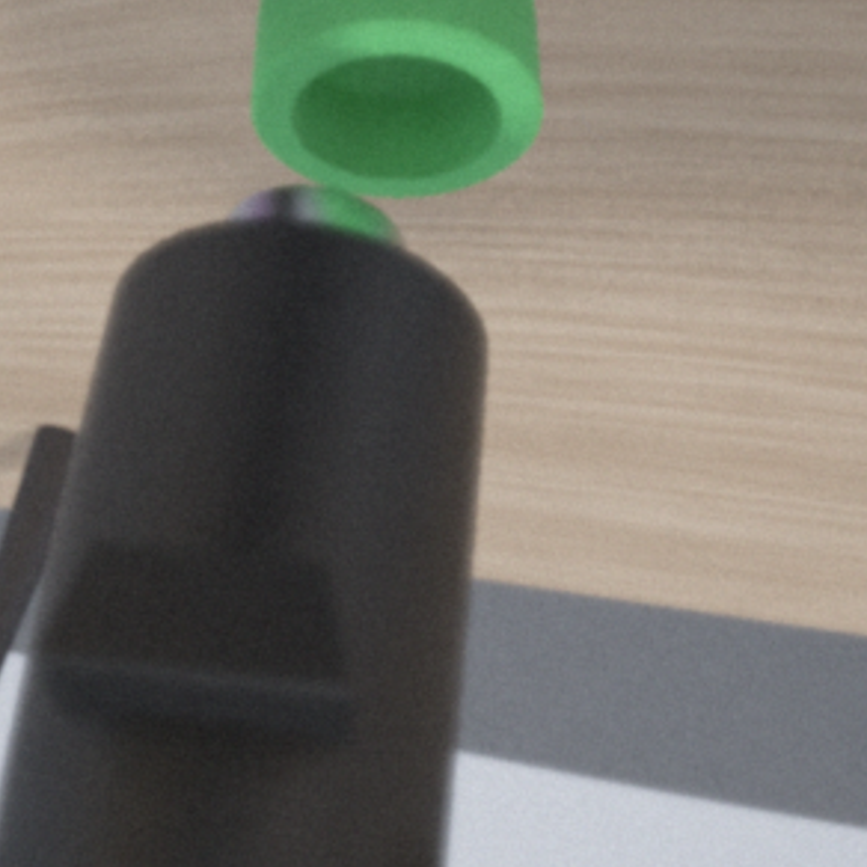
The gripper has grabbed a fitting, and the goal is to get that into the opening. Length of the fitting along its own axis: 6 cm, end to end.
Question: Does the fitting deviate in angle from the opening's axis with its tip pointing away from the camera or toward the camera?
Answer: Away
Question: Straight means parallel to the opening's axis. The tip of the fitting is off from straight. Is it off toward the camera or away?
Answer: away
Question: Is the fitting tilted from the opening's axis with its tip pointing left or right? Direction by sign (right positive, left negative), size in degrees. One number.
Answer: 5
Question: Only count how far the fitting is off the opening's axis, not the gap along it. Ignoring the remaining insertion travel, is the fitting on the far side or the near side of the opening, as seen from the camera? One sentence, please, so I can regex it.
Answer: It is on the far side.
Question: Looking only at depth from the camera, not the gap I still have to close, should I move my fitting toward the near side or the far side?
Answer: Toward the near side.
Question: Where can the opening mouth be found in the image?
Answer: [396, 120]
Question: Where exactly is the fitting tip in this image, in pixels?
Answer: [314, 246]
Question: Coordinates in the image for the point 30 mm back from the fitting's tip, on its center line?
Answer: [239, 713]
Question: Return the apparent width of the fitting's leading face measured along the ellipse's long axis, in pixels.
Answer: 183 px
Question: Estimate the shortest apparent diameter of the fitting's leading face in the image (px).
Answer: 114 px
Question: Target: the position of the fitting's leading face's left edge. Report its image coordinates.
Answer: [224, 238]
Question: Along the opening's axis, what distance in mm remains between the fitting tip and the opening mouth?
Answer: 9.0 mm
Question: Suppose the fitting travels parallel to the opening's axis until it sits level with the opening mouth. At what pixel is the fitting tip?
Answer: [319, 129]
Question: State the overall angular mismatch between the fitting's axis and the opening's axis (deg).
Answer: 9°
